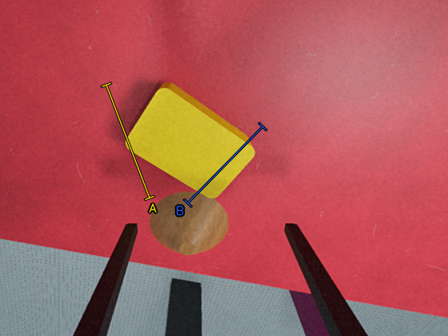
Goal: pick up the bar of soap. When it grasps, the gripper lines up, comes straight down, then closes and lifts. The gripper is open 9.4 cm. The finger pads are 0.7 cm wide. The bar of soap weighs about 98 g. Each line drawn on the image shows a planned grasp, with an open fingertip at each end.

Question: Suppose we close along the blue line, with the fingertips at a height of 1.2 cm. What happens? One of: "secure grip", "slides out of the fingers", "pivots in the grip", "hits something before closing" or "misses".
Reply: secure grip
